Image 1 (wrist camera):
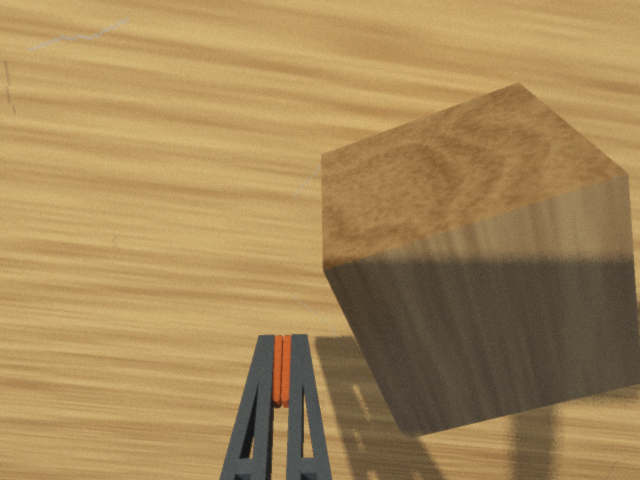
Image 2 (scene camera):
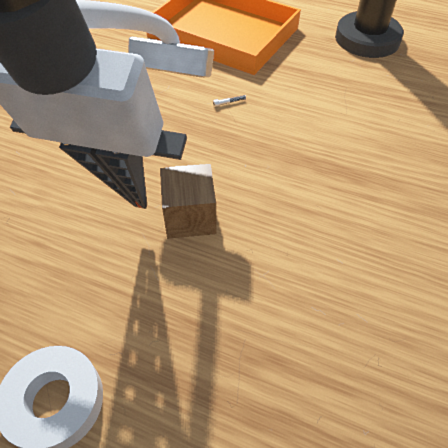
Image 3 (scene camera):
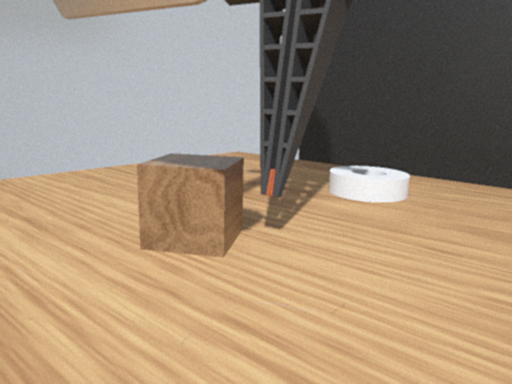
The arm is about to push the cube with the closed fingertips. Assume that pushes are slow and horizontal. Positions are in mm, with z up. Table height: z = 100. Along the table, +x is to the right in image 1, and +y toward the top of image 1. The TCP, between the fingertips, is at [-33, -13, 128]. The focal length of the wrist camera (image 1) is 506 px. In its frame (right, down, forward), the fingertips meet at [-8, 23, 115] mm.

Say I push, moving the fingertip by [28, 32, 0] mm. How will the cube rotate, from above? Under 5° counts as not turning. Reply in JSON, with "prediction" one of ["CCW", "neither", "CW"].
{"prediction": "CW"}

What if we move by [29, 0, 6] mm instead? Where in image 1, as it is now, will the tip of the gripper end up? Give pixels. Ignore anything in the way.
[415, 358]

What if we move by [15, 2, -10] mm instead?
[347, 301]

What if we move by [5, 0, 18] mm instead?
[305, 404]

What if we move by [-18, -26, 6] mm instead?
[213, 433]

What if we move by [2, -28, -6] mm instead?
[296, 400]

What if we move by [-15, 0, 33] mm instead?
[182, 475]
